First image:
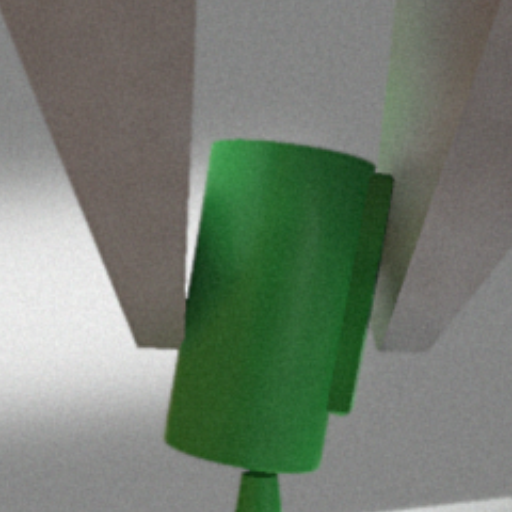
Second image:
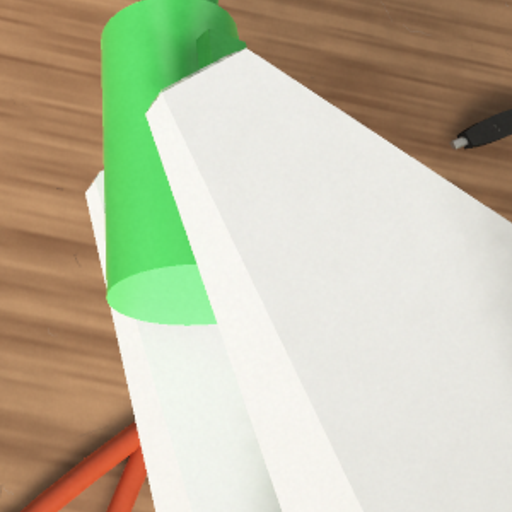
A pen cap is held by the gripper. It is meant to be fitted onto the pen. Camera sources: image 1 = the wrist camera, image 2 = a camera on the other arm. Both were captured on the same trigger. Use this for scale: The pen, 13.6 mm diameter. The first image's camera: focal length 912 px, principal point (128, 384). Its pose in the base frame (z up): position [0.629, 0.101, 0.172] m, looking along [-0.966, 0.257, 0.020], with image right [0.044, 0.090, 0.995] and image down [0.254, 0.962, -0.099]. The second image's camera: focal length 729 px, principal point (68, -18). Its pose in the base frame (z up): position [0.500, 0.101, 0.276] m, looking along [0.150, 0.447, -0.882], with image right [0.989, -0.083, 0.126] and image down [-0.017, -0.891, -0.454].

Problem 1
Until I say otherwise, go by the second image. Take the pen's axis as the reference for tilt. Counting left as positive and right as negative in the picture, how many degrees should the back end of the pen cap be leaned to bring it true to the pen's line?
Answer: 2.7°

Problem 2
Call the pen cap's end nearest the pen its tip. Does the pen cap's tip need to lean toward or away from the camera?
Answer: It needs to lean toward the camera.

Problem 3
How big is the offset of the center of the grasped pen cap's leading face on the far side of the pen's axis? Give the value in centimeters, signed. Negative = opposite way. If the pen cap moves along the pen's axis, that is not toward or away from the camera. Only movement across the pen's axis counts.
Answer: 0.03

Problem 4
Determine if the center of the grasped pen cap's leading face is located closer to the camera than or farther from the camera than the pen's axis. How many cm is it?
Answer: Farther, 0.03 cm

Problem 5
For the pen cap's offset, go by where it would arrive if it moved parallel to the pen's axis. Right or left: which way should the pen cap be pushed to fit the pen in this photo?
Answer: It should be pushed to the right.

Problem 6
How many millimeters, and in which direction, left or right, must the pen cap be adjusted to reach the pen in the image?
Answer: 4.5 mm, right

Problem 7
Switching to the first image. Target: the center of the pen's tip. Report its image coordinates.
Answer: (259, 473)

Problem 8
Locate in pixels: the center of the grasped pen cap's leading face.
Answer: (240, 453)

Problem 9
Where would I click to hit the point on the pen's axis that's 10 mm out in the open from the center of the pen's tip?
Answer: (262, 385)

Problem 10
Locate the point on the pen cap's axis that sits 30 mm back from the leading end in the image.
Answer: (285, 195)

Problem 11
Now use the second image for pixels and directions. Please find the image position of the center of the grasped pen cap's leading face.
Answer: (168, 38)

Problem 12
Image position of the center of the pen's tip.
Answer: (201, 26)

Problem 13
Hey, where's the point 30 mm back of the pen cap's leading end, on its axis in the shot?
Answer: (190, 256)

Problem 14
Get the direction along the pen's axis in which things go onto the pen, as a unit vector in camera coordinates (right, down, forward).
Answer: [0.04, -0.83, 0.55]

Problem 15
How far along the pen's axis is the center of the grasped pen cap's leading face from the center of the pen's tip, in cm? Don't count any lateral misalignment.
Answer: 0.15 cm

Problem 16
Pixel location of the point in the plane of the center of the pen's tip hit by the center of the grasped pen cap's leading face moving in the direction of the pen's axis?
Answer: (168, 28)

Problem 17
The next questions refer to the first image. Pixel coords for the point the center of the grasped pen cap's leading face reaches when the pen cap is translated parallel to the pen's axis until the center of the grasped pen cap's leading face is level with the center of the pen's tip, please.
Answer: (240, 465)

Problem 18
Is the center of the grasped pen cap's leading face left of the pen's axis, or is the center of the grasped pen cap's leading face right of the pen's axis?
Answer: Left

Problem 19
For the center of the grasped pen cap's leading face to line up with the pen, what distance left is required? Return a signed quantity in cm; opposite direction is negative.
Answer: -0.23
